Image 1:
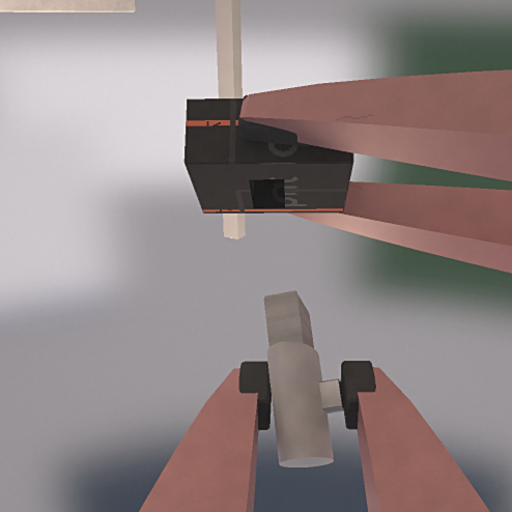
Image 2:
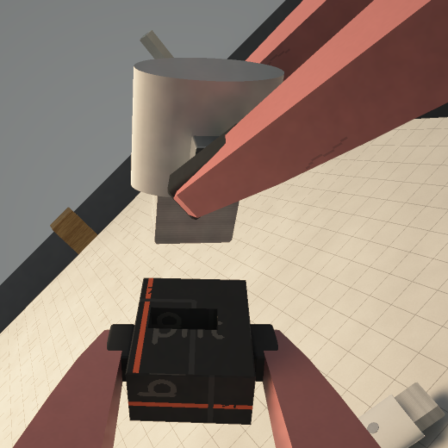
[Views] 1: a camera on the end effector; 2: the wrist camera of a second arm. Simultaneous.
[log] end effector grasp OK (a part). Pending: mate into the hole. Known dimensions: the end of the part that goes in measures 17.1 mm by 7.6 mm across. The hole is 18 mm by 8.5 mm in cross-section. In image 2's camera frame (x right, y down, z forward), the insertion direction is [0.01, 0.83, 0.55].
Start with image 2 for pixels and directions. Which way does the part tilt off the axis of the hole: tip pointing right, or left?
left

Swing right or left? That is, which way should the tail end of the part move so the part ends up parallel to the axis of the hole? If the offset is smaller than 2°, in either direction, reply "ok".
left

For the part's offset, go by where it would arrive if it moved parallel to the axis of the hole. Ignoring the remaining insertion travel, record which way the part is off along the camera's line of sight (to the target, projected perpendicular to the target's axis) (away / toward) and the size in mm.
Toward, 4.9 mm

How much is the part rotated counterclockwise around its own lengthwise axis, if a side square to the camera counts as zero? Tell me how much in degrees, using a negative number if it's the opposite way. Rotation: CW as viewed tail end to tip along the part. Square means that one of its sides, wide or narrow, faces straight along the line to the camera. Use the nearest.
13

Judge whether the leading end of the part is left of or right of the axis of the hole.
right

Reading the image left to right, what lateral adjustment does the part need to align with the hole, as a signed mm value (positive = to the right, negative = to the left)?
-1.8 mm

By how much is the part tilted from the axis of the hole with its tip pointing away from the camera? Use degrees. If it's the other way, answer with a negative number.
7

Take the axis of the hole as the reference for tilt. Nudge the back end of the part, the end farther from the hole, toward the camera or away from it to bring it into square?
Away from it

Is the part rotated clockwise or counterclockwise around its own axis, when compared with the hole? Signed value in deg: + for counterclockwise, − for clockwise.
11

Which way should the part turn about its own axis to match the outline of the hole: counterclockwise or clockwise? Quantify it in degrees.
11° clockwise

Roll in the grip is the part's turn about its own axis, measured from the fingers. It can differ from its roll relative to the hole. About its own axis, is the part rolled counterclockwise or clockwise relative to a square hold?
counterclockwise
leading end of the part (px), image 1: (287,304)
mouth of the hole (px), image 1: (267,194)
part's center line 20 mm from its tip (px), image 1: (297,386)
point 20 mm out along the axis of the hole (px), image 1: (267,270)
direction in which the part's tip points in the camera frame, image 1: [-0.12, -0.93, 0.35]
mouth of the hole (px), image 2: (183,318)
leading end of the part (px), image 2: (190,233)
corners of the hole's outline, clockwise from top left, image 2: (150,307), (217,308), (218,330), (147,328)
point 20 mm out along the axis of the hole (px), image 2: (183,254)
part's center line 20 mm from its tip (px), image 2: (200,153)
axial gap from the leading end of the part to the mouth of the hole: 28.9 mm
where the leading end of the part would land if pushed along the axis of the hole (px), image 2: (190,330)
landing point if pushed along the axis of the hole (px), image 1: (286,191)

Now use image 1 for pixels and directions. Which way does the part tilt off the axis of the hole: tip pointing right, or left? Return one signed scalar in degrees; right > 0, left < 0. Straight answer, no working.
-6

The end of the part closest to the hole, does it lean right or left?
It leans left.
